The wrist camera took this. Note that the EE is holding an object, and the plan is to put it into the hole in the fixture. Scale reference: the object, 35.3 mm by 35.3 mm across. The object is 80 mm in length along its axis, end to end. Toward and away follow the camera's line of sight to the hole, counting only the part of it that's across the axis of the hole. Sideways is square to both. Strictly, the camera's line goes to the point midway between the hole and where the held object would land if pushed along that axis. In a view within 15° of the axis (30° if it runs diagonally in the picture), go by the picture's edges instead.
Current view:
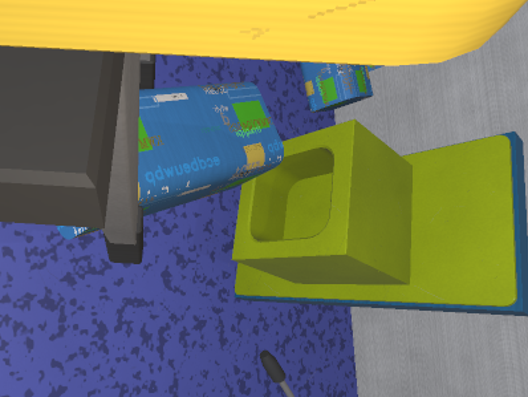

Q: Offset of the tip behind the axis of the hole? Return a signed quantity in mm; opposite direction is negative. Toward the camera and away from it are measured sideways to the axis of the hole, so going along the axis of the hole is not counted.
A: +13.6

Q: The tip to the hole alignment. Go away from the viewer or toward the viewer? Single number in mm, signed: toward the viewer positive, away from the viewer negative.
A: +13.6

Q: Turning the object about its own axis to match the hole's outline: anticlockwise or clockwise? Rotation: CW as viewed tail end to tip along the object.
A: Clockwise

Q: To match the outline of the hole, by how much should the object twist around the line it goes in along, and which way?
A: Clockwise, 11°.

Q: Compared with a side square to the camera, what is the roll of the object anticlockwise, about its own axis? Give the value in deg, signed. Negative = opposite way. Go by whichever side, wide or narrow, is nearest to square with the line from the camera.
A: +17

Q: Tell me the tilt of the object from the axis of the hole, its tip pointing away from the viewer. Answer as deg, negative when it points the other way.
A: +20

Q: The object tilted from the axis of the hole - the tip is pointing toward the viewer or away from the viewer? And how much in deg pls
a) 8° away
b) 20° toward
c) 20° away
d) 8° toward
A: c

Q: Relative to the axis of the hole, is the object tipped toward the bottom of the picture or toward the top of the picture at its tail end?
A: Down

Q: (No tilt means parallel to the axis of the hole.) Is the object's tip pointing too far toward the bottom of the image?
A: No
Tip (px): (236, 138)
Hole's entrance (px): (287, 195)
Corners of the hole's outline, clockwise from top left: (256, 163), (333, 142), (326, 234), (246, 242)
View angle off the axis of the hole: 42°
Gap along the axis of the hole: 27.8 mm
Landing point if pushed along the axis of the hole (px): (279, 163)
